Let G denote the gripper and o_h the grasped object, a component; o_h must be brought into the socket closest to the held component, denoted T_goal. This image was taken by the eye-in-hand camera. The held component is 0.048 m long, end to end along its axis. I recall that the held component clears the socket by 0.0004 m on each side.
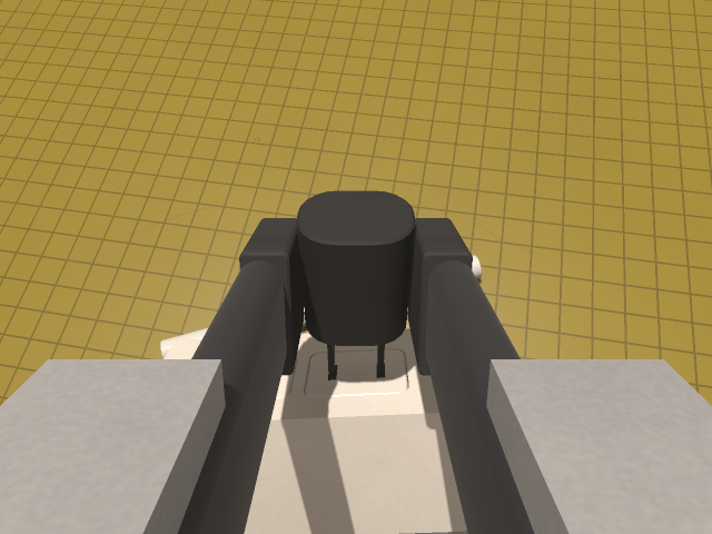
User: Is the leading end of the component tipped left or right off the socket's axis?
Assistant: left
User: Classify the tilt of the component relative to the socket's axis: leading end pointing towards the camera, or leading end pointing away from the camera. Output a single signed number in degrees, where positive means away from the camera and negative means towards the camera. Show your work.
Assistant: If it were straight, the component would be seen about 58° from end-on
It's seen about 39° from end-on
Its back end leans 58 - 39 = 19° towards the camera, so its leading end points away from the camera
So: 19
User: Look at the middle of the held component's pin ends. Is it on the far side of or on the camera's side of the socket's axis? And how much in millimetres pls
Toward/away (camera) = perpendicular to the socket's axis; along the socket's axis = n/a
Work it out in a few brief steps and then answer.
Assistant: Leading end at (356, 363), socket at (356, 371)
Gap along the axis ≈ 2.7 mm
Pushed straight in, it lands at (356, 372)
Its miss has a component of 0.6 px towards the camera
Scale that way ≈ 2.1 px/mm
Offset = 0.6 / 2.1 = 0.3 mm
So: 0.3 mm to the camera's side
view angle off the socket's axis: 57 degrees
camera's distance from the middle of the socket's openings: 15.6 cm
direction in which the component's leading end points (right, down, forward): [0.00, 0.75, 0.66]
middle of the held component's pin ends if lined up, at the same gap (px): (356, 362)
